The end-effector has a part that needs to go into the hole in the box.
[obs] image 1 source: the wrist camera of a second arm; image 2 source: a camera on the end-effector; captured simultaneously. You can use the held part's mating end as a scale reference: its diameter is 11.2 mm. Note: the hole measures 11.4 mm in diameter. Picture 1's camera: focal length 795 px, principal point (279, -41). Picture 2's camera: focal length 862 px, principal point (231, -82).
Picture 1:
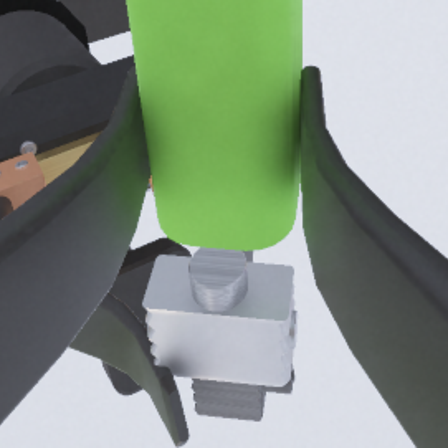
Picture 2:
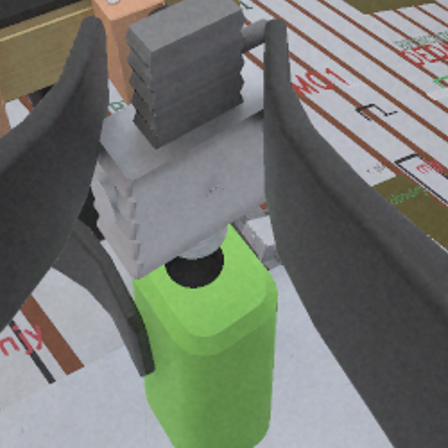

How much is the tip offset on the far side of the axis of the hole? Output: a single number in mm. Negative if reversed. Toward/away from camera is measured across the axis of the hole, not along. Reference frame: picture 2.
-11.1
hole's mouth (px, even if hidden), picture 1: (231, 205)
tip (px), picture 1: (217, 263)
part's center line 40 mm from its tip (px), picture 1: (229, 388)
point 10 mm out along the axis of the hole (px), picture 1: (234, 247)
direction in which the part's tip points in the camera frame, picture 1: [-0.03, -0.86, -0.50]
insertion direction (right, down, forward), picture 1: [-0.02, -0.86, -0.50]
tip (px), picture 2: (193, 229)
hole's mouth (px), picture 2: (194, 260)
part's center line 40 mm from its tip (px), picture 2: (186, 51)
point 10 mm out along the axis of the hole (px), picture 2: (193, 229)
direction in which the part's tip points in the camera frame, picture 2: [0.00, 0.81, 0.59]
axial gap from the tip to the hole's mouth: 26.5 mm
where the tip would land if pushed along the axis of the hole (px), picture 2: (196, 316)
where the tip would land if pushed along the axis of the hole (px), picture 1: (208, 161)
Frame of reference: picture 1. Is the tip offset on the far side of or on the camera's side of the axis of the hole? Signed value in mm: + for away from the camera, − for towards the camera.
10.7
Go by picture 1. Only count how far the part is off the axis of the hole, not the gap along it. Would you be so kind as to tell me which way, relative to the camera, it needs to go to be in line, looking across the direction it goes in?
Toward the camera
